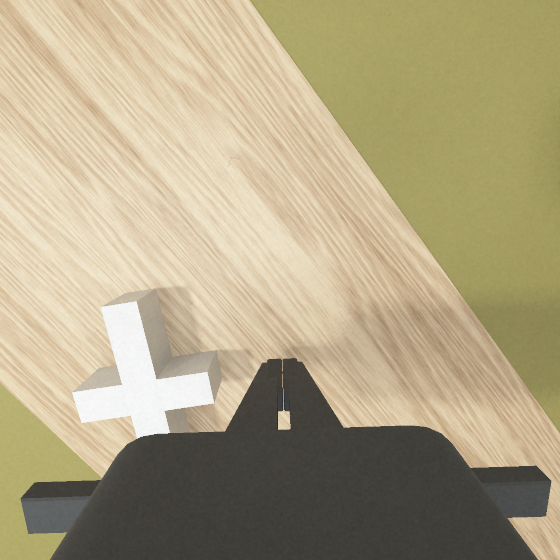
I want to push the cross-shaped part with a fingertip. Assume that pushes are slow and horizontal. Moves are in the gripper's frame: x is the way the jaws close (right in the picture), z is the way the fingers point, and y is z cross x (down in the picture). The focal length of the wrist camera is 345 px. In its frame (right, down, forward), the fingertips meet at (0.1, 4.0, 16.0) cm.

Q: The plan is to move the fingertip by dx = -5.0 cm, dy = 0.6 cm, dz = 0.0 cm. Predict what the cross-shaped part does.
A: It slides along with almost no turn.
